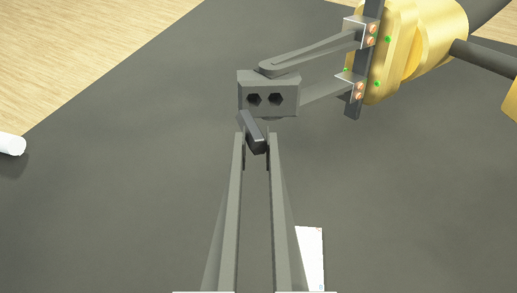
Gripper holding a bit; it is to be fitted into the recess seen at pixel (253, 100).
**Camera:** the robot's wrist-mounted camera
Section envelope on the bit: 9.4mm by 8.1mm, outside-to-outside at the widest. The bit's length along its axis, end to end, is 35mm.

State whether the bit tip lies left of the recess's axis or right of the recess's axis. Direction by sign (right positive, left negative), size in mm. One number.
-6.5
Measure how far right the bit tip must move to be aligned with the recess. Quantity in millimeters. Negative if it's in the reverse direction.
6.5
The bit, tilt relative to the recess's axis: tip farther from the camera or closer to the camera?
farther
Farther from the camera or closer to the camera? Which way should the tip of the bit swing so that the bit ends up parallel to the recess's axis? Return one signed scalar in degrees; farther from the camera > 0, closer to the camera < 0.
-5.1
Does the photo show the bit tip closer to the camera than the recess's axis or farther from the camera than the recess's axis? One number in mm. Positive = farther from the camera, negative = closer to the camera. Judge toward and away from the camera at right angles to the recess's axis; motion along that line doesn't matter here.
2.4
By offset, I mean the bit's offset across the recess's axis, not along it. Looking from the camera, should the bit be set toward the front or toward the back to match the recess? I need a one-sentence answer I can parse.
It should be set toward the front.
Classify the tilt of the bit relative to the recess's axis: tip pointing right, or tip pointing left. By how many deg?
left, 10.1°
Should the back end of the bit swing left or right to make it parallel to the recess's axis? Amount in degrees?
left, 10.1°
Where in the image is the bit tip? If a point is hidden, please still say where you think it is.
(243, 116)
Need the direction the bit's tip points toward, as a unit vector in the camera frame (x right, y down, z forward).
[-0.25, -0.48, 0.84]
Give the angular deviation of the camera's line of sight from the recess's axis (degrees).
28.5°
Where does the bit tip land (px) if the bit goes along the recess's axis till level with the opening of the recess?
(242, 105)
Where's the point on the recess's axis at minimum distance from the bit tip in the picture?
(254, 110)
